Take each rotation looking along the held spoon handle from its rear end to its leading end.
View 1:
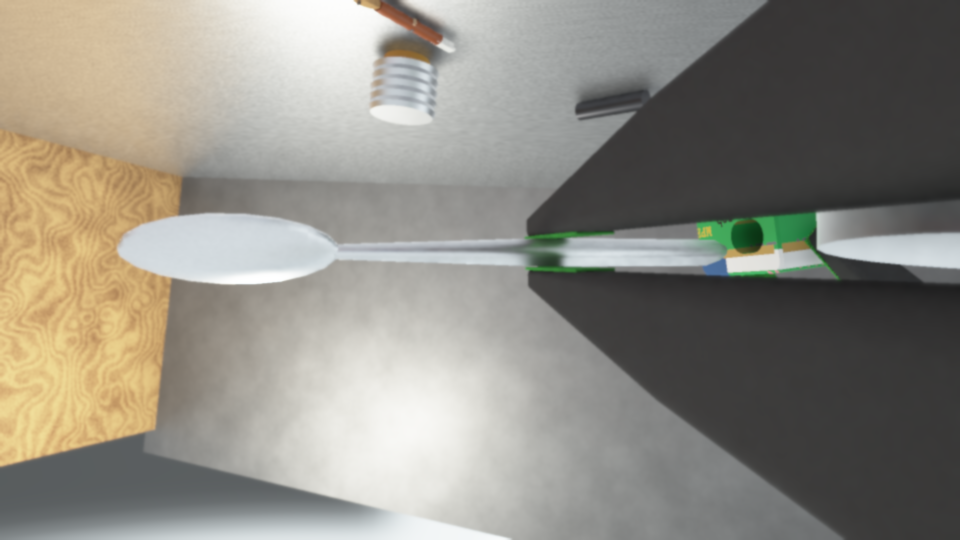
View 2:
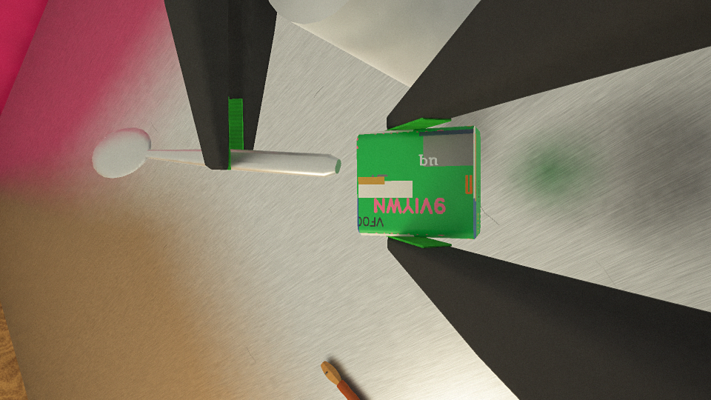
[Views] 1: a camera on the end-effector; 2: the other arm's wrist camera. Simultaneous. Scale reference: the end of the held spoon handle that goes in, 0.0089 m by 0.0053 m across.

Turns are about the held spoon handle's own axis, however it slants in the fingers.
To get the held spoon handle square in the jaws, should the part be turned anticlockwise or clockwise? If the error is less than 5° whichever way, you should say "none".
Clockwise
